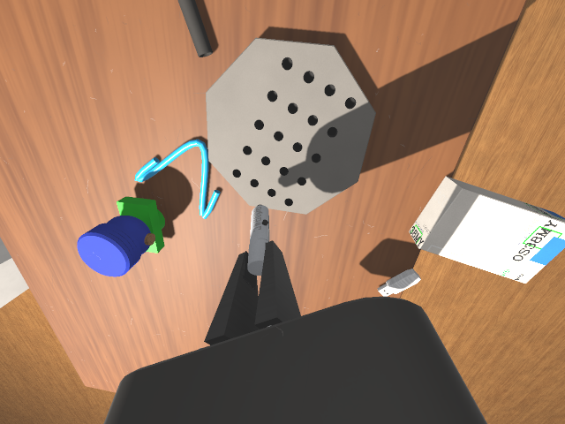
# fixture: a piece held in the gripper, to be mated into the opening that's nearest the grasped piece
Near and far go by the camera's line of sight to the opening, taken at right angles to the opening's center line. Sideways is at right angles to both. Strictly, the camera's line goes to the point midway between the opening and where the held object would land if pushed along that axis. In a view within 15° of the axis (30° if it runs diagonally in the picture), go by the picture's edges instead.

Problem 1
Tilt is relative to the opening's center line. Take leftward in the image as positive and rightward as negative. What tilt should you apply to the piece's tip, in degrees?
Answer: -15°
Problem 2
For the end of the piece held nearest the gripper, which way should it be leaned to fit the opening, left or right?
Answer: left
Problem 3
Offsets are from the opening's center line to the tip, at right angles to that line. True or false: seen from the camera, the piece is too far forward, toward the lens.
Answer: False
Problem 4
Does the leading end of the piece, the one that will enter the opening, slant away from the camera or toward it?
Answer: toward
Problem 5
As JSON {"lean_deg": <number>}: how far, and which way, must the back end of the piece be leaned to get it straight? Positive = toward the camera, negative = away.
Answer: {"lean_deg": 5}
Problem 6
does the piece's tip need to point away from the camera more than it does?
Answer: yes
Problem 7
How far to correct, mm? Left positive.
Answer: -3.3 mm
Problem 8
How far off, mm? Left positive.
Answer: 3.3 mm
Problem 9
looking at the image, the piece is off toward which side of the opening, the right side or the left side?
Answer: the left side
